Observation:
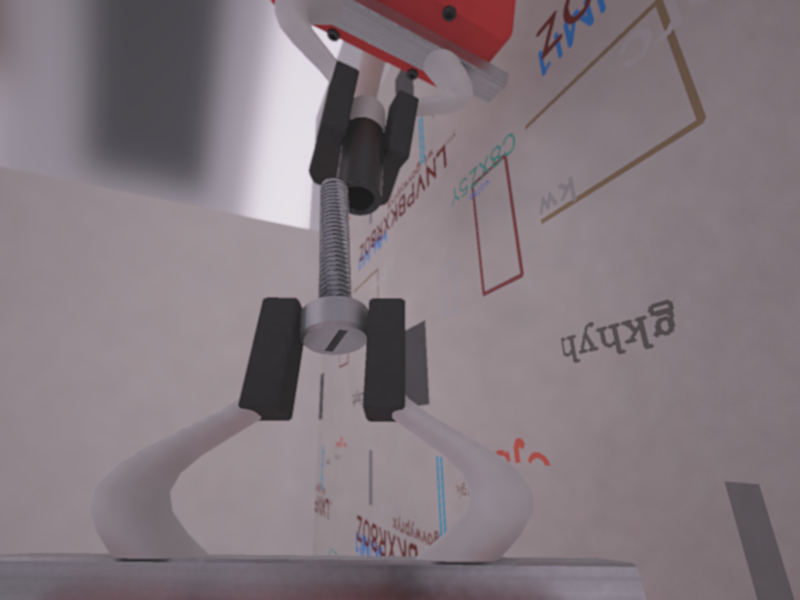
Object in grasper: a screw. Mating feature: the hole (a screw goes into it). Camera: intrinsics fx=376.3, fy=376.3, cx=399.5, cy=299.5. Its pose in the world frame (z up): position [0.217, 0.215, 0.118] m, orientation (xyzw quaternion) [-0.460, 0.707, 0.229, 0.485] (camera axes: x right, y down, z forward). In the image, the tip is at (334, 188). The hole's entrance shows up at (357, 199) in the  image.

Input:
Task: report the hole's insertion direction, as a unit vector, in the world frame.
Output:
[0.99, 0.00, -0.13]

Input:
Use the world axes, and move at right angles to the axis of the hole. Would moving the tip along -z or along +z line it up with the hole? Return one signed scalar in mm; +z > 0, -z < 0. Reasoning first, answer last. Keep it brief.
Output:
Move right ≈ 7.3 mm, along [-0.12, -0.23, -0.97]
Move to the far side ≈ 3.4 mm, along [-0.03, 0.97, -0.23]
z: 7.3 × -0.97 + 3.4 × -0.23 = -7.9 mm
Answer: -7.9

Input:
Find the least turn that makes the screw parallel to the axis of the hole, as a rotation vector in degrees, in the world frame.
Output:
[-1, 5, -4]

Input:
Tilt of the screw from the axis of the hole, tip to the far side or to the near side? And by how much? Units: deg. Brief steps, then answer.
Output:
If it were straight, the screw would be seen about 43° from end-on
It's seen about 40° from end-on
Its rear end leans 43 - 40 = 3° to the near side, so its tip points to the far side
Answer: 3 degrees to the far side

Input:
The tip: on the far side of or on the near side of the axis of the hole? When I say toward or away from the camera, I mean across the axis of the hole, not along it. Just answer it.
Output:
Near side

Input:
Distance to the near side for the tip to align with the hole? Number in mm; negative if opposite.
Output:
-3.4

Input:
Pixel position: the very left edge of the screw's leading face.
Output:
(320, 187)

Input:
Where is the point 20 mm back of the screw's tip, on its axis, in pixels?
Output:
(334, 240)

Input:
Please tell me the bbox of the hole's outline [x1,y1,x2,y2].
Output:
[342, 187, 373, 211]

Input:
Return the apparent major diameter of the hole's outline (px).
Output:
32

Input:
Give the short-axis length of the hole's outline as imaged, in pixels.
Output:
23

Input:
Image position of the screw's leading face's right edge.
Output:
(347, 190)

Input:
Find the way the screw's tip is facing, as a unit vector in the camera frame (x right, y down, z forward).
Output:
[-0.10, -0.83, 0.55]

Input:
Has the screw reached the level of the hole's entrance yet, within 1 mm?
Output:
Yes

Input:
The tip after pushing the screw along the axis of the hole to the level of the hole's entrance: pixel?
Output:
(334, 187)

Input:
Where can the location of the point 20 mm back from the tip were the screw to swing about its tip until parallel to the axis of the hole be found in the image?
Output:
(326, 241)

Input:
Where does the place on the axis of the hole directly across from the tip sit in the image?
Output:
(357, 201)
